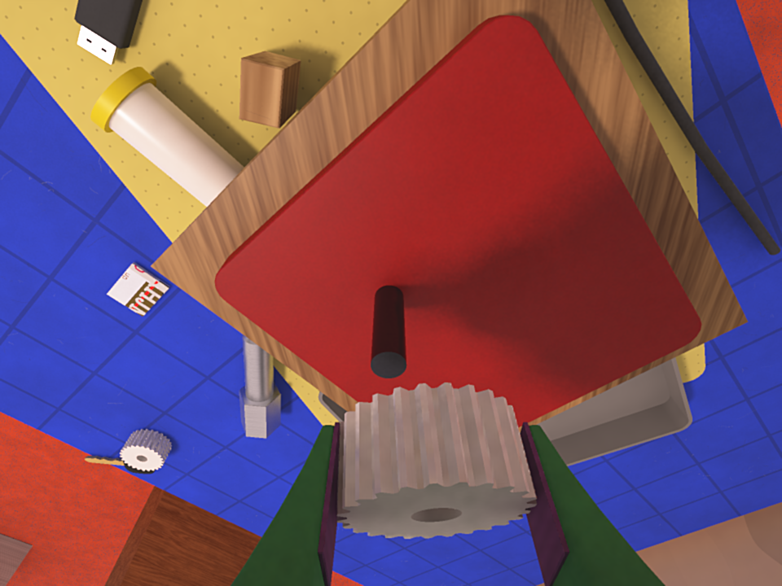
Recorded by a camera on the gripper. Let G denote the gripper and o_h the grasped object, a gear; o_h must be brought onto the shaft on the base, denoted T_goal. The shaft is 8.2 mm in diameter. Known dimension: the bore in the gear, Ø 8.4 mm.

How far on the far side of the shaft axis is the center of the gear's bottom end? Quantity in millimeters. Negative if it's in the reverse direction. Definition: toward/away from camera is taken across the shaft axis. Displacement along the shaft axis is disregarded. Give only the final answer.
-0.9
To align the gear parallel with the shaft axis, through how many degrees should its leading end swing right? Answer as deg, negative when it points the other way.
2.2
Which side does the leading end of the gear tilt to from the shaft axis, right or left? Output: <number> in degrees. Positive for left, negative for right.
2.2
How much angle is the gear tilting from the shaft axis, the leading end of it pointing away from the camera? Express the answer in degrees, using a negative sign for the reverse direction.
-14.7
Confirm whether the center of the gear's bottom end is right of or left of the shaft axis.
right
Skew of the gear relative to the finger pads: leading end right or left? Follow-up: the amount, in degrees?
left, 2.9°
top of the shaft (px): (388, 365)
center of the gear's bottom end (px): (426, 426)
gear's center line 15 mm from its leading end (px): (436, 513)
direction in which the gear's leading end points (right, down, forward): [-0.05, -0.74, 0.67]
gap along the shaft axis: 17.9 mm
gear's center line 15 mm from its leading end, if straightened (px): (433, 503)
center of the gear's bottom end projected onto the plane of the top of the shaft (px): (420, 361)
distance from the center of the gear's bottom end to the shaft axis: 7.4 mm
